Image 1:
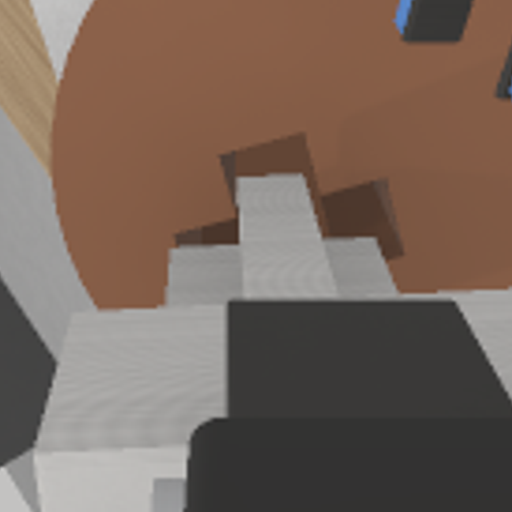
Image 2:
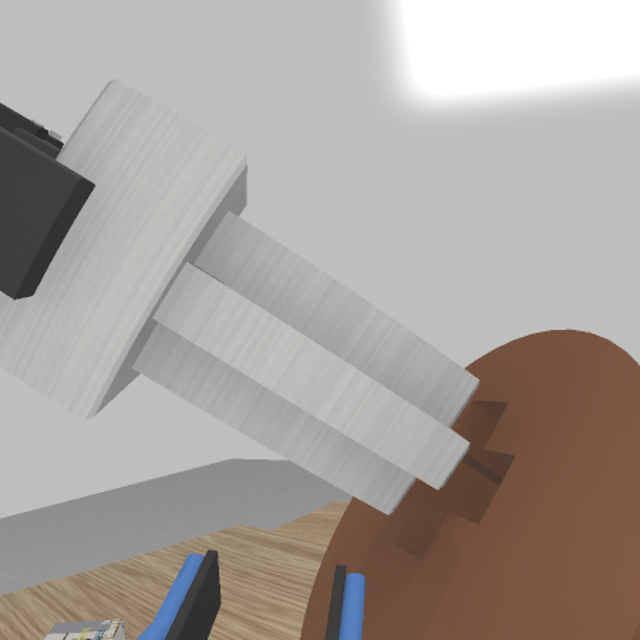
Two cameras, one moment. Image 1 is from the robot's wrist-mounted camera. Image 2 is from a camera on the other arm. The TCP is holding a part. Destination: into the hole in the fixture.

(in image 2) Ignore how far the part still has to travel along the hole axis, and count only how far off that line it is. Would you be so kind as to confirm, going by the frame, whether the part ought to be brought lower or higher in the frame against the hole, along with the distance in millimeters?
Lower, 4 mm
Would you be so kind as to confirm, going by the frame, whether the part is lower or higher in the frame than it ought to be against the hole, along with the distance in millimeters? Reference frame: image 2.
Higher, 4 mm
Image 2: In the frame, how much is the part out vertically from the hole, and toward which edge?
4 mm, toward the top edge
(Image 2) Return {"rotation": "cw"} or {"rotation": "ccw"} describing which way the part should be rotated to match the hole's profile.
{"rotation": "ccw"}
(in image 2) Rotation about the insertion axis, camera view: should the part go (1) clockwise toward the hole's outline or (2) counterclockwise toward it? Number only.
2
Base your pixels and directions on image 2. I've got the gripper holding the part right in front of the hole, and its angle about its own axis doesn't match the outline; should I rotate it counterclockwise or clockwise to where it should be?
Rotate it 13° counterclockwise.
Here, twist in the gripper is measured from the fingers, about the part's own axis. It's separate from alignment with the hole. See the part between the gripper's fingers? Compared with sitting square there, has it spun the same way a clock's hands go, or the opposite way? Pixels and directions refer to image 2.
It has spun the opposite way to a clock's hands, by 3°.
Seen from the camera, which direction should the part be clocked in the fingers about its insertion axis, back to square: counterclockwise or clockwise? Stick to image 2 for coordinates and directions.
clockwise
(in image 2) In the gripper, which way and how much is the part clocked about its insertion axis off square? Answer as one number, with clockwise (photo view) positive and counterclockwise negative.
-3°
